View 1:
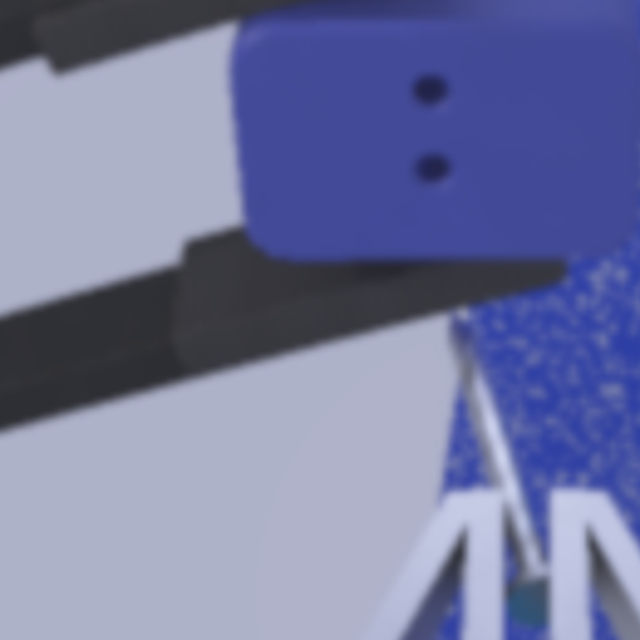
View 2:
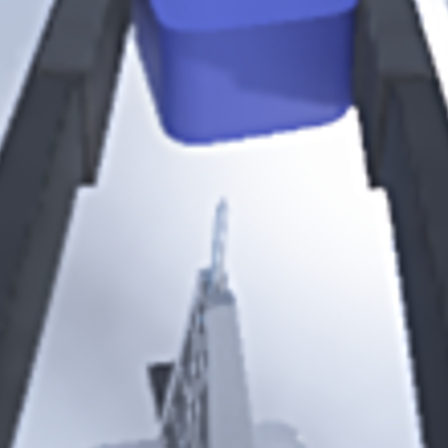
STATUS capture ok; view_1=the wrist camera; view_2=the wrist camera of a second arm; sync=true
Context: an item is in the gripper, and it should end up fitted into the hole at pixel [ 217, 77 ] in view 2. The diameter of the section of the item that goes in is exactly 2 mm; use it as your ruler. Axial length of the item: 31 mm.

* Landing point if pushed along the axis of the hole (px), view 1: (461, 156)
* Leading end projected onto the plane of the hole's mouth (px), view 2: (224, 68)
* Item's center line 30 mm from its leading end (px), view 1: (539, 591)
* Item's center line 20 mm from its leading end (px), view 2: (216, 276)
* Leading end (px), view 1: (453, 311)
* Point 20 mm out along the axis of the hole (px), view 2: (217, 197)
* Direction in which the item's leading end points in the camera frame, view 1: [-0.21, -0.69, 0.70]

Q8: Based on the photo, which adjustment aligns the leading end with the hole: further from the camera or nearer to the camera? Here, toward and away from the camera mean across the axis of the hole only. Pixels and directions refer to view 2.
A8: Nearer

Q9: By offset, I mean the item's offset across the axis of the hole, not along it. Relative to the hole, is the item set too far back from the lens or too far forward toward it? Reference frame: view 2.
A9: Too far back from the lens, 2.6 mm.

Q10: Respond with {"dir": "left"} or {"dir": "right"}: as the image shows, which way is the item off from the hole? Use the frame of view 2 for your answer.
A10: {"dir": "right"}

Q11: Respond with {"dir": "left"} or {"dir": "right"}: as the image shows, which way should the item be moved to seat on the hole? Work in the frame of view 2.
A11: {"dir": "left"}
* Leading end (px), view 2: (223, 196)
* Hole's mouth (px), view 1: (433, 171)
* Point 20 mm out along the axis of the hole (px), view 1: (423, 312)

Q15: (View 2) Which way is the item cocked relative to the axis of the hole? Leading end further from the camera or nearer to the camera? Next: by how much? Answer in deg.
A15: Nearer, 12°

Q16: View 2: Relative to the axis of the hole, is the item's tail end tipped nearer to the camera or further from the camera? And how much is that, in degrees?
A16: Further, 12°

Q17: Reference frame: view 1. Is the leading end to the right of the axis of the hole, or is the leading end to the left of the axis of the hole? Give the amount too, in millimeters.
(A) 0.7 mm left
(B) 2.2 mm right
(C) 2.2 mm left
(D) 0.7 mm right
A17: B
